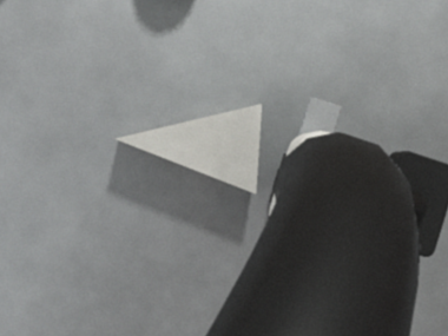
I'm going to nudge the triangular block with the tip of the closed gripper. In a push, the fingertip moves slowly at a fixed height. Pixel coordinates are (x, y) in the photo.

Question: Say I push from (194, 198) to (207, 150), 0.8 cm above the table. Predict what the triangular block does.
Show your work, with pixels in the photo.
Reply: In the photo, it goes mostly up.
The center of mass is at (209, 145).
The push's line passes through the center of mass.
Pushing up, through the center of mass, slides it with almost no turn.
Answer: It slides along with almost no turn.
